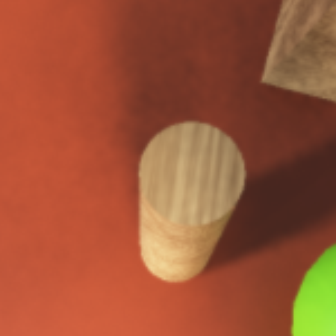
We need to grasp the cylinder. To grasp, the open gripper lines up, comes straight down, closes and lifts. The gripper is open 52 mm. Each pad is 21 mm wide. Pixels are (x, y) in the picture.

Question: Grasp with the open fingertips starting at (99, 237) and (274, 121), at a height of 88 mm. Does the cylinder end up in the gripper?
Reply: Yes
